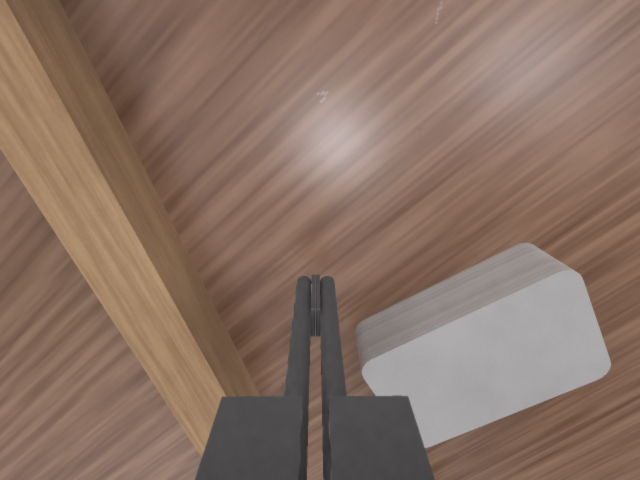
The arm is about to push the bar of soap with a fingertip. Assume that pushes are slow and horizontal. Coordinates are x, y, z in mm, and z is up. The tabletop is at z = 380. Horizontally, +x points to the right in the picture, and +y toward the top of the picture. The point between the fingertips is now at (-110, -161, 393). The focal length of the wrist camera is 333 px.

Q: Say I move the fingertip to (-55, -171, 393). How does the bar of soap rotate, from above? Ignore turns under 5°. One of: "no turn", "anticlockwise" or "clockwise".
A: clockwise
